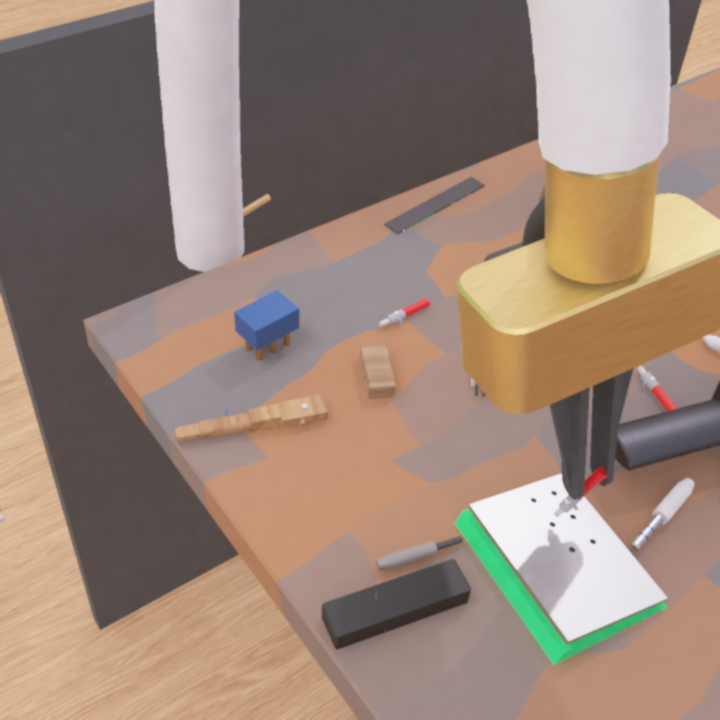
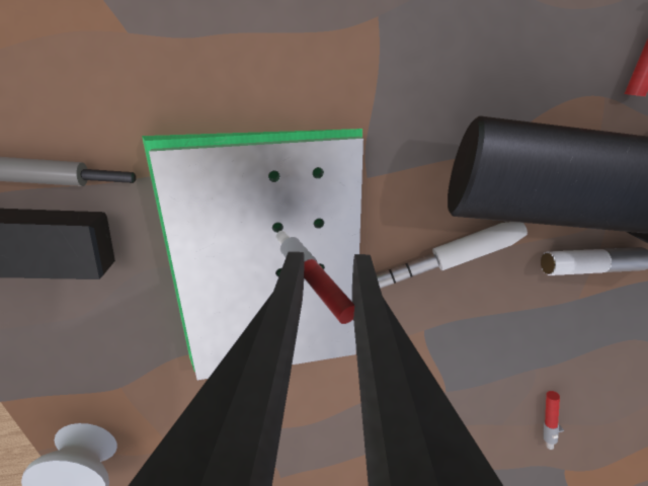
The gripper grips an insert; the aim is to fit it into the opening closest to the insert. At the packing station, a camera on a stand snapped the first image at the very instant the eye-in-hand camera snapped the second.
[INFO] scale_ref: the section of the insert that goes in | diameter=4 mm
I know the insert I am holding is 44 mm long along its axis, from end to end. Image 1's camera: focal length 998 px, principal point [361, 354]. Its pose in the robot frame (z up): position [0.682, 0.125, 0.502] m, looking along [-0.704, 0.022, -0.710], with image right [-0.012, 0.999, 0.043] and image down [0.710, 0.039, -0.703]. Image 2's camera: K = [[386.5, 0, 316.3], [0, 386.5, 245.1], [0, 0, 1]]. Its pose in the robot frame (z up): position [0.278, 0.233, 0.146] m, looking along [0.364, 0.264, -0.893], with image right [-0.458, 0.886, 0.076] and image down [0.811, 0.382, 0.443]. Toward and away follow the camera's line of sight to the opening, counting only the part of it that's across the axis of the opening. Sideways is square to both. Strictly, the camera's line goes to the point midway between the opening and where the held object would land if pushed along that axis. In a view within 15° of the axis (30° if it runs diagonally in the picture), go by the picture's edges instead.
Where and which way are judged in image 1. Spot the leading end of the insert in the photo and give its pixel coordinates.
[556, 514]

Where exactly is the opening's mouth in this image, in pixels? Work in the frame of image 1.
[552, 524]

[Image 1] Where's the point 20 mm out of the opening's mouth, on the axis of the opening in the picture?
[562, 503]

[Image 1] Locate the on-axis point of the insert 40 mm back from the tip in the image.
[598, 475]

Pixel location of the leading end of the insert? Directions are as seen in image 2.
[280, 235]

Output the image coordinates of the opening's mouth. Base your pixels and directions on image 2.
[277, 227]

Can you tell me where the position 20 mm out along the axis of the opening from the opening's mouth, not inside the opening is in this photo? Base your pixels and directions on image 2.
[284, 251]

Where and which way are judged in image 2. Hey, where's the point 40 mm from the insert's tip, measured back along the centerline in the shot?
[340, 305]

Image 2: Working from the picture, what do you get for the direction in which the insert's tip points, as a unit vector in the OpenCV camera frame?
[-0.49, -0.52, 0.70]

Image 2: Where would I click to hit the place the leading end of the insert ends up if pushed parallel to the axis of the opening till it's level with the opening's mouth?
[278, 226]

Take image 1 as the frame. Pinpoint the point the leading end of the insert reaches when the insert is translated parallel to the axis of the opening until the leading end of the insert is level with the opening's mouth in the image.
[552, 523]

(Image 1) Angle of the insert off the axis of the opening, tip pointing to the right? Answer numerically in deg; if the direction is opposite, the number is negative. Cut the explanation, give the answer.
-18

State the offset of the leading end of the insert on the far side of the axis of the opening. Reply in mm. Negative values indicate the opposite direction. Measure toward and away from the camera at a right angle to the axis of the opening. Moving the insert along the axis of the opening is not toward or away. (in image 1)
+0.4
